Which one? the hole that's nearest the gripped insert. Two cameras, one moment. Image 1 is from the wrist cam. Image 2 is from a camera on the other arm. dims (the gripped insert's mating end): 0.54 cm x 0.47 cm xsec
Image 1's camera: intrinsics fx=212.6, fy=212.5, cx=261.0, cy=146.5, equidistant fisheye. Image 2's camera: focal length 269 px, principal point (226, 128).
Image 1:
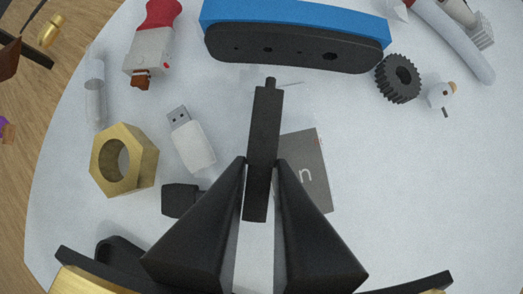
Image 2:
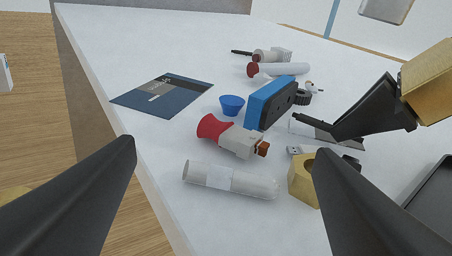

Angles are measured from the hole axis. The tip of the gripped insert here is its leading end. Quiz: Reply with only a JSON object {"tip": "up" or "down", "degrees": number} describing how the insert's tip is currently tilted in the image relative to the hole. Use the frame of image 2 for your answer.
{"tip": "up", "degrees": 1.5}
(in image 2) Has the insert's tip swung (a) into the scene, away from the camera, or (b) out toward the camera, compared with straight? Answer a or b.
a
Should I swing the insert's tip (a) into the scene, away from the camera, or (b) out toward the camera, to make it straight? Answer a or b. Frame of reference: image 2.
b
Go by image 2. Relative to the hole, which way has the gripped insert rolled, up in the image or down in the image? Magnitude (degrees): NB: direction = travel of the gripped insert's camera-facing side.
Can't tell exactly from this view: probably between 10.0° up and 27.0° down. A closer look or another angle would help.
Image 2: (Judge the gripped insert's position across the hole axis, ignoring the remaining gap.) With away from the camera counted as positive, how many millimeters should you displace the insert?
-3.2 mm
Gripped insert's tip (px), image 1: (271, 78)
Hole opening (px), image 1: (267, 49)
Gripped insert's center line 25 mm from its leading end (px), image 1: (265, 125)
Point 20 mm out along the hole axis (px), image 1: (265, 83)
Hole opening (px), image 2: (278, 108)
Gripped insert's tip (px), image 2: (292, 114)
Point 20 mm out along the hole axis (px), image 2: (296, 114)
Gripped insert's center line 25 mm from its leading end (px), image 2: (315, 122)
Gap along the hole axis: 0.0161 m
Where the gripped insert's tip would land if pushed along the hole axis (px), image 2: (278, 109)
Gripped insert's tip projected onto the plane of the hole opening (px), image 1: (272, 52)
